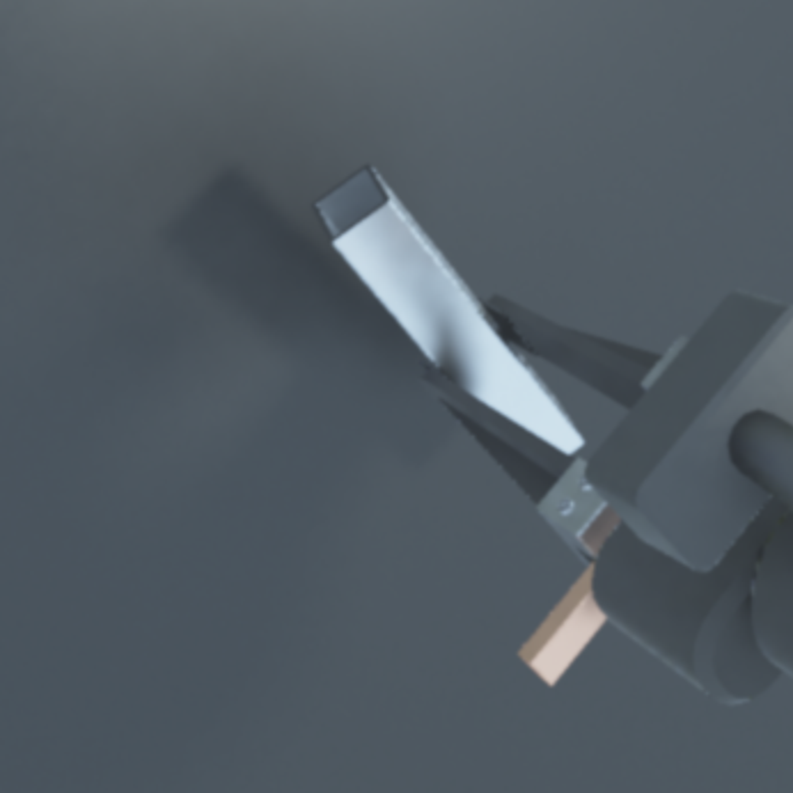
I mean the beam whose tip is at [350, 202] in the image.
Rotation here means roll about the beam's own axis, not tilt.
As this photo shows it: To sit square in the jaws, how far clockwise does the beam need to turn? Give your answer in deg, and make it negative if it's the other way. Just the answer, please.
-19
